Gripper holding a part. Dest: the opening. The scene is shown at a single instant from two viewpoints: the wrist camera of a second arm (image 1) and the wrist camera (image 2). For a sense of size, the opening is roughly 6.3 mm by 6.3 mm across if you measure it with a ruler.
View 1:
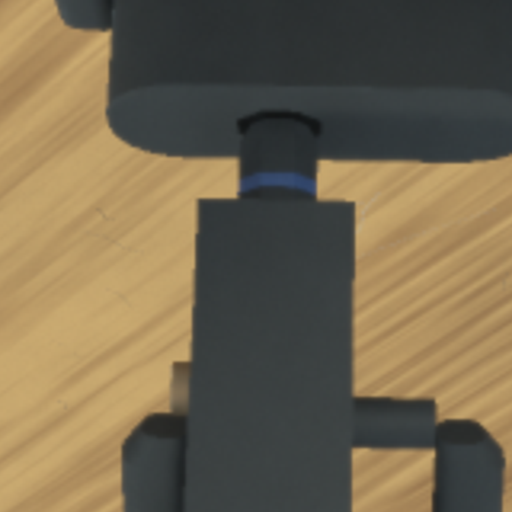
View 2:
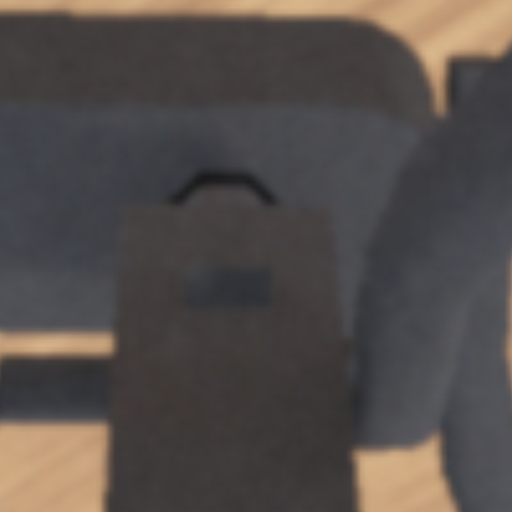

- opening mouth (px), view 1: [279, 127]
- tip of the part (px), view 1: [279, 129]
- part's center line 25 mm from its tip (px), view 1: [270, 461]
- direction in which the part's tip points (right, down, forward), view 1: [0.03, -0.92, 0.40]
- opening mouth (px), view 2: [223, 223]
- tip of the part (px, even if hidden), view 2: [223, 224]
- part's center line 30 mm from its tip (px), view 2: [227, 462]
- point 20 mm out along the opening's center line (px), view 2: [225, 373]
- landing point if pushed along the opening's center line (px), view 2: [223, 223]
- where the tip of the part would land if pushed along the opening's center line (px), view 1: [279, 127]

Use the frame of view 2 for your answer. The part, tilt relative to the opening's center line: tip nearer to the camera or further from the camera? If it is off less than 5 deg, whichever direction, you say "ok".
ok

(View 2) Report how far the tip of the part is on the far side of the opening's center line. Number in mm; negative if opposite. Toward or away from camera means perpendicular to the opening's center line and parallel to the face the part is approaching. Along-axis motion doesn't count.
0
